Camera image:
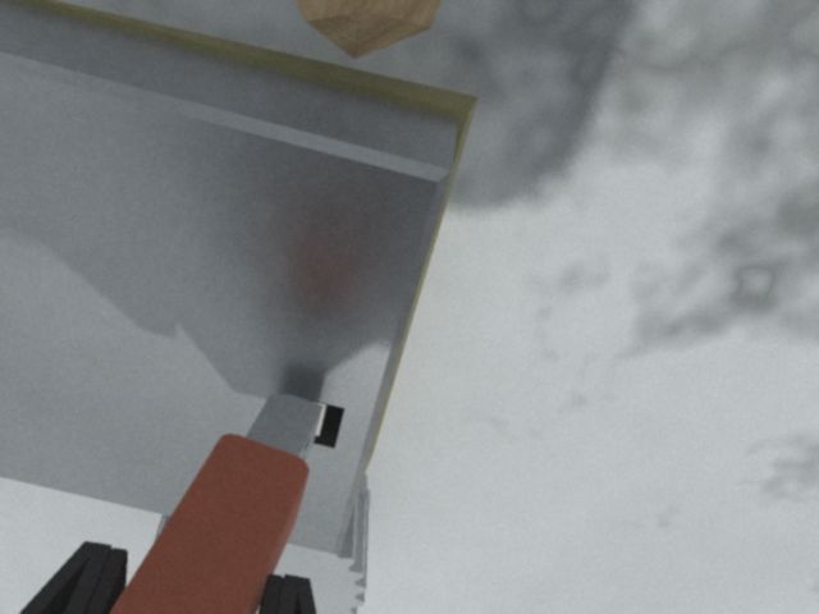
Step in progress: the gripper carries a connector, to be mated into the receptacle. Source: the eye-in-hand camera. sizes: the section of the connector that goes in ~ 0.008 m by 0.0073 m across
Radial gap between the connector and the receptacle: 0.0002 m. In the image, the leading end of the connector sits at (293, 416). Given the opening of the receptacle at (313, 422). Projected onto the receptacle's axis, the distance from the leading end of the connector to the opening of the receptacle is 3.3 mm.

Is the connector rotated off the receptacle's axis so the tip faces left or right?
right
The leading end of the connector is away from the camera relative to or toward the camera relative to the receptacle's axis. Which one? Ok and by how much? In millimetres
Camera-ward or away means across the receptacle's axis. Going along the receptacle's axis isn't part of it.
toward, 3.3 mm
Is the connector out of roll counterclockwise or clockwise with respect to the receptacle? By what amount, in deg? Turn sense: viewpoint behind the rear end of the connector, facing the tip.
clockwise, 1°
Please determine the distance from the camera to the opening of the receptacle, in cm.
10.7 cm
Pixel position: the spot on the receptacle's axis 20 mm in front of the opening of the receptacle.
(280, 536)
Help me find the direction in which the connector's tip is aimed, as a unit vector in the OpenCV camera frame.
[0.21, -0.53, 0.82]
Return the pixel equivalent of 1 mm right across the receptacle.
7.0
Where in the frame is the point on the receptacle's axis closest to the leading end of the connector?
(309, 438)
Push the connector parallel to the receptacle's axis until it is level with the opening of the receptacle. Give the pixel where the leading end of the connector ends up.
(298, 400)
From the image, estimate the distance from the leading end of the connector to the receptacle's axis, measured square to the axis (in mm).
4.4 mm
